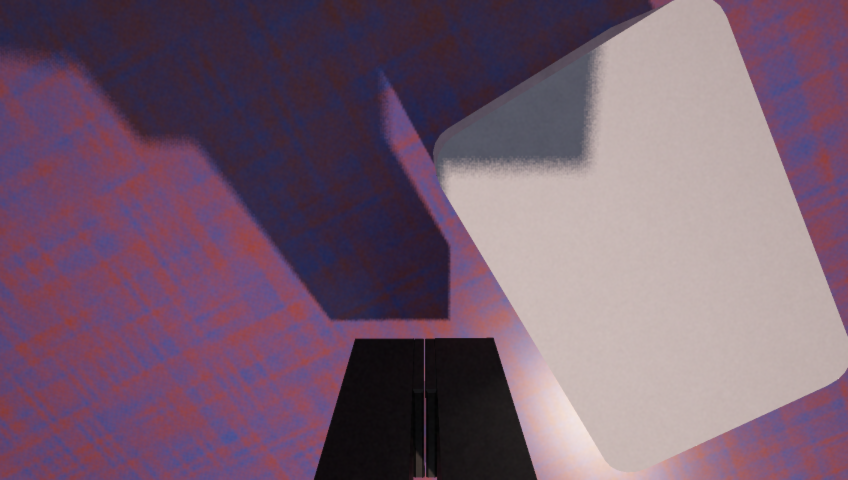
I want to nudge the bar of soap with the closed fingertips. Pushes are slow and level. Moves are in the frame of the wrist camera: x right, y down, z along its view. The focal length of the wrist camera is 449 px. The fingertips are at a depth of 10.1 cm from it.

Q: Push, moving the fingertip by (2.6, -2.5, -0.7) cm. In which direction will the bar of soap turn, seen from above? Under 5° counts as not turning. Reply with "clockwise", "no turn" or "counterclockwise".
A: clockwise

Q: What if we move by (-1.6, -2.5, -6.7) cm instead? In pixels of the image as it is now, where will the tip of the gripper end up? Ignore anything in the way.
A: (212, 311)

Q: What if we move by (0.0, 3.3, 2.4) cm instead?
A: (424, 469)
